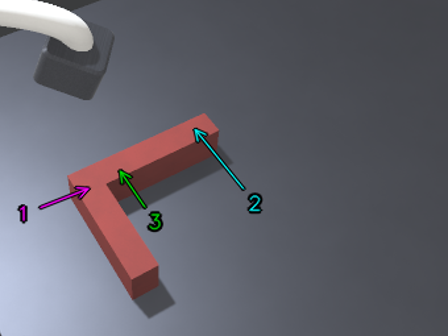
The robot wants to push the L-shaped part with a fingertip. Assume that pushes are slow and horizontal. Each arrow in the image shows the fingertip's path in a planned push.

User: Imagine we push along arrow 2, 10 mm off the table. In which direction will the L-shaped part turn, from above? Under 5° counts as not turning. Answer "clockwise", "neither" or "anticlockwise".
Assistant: anticlockwise

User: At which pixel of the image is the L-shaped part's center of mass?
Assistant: (135, 192)

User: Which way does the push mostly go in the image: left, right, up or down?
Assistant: up
